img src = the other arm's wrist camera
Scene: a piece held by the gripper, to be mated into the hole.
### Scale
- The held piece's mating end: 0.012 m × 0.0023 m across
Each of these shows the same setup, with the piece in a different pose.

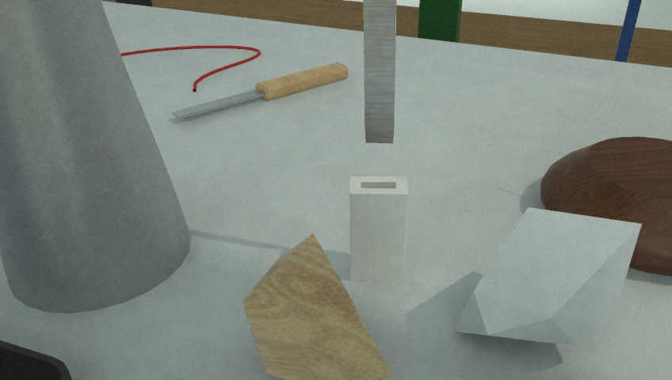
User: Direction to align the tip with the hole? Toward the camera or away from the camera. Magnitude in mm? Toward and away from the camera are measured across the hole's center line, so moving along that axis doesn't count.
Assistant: toward, 4.8 mm
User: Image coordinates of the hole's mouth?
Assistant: (378, 185)
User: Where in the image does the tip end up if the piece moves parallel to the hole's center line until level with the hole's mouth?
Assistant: (378, 179)

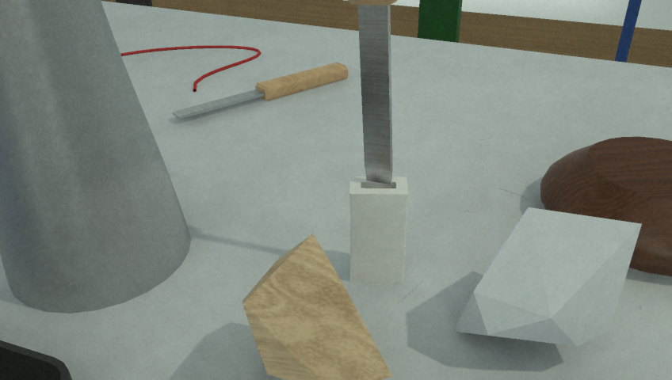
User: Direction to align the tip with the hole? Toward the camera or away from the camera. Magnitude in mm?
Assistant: toward, 2.0 mm
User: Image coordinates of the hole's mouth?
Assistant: (378, 185)
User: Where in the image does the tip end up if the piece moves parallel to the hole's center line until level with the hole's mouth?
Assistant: (378, 182)

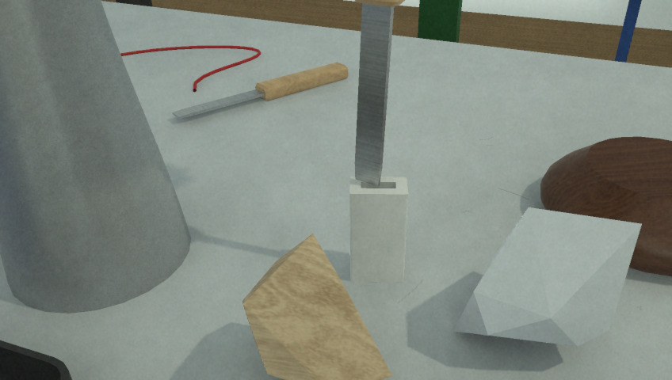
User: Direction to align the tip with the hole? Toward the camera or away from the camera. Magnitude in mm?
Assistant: toward, 1.1 mm
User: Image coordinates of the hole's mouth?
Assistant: (378, 185)
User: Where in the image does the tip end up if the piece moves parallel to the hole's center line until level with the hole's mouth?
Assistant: (367, 183)

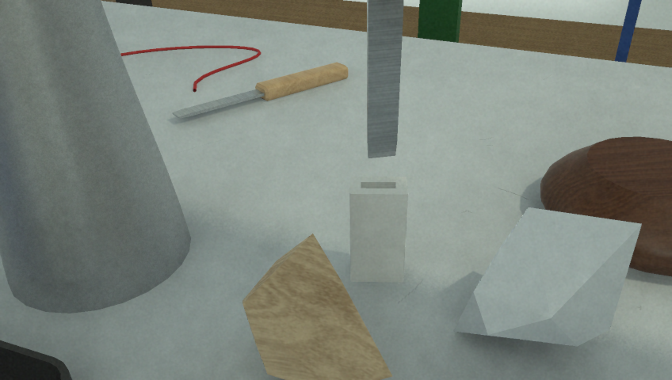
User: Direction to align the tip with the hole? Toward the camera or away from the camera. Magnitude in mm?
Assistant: toward, 0.6 mm
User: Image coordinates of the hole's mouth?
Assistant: (378, 185)
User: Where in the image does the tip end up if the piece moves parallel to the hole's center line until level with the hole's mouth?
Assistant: (381, 184)

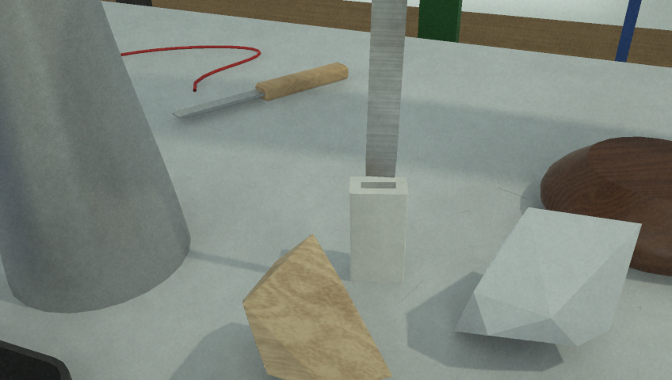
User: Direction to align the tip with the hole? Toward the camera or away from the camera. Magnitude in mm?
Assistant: away, 12.3 mm
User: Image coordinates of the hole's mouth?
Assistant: (378, 185)
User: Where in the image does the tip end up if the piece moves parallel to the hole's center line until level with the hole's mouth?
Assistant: (379, 200)

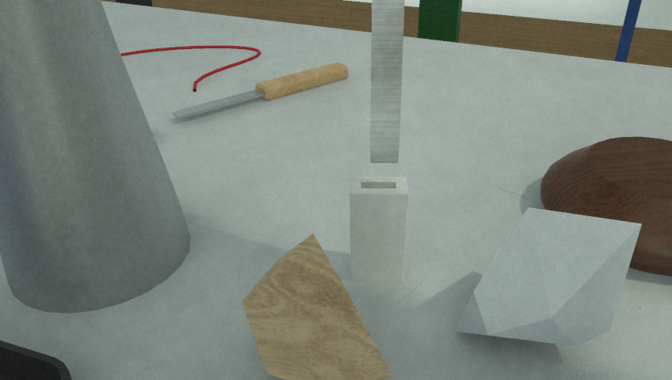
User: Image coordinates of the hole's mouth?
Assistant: (378, 185)
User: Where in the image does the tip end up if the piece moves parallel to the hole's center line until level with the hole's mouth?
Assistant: (383, 185)

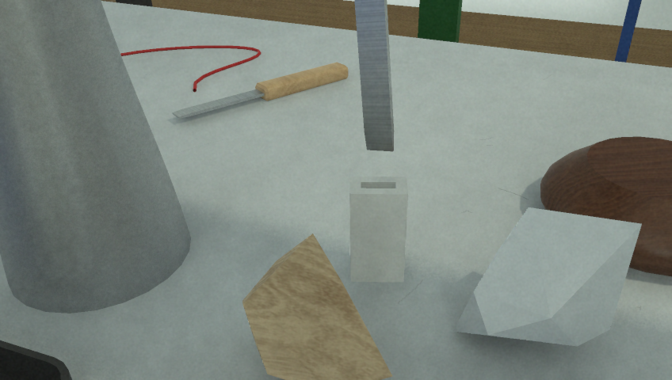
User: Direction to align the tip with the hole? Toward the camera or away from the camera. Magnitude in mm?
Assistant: away, 4.6 mm
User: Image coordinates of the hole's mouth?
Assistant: (378, 185)
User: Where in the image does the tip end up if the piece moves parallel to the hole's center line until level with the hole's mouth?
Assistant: (379, 190)

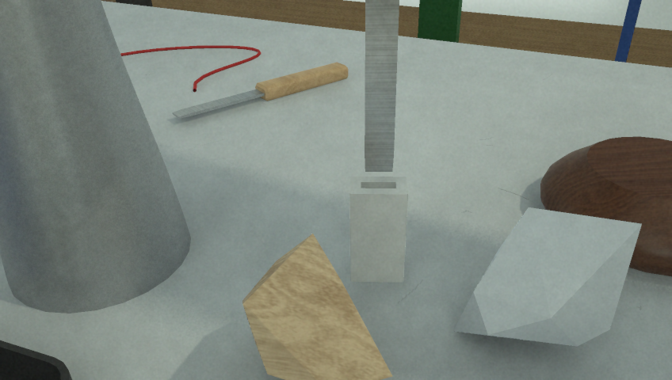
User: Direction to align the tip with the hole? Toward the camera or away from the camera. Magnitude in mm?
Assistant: 0.0 mm
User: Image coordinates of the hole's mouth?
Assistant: (378, 185)
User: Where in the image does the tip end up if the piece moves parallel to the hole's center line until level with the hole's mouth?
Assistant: (378, 185)
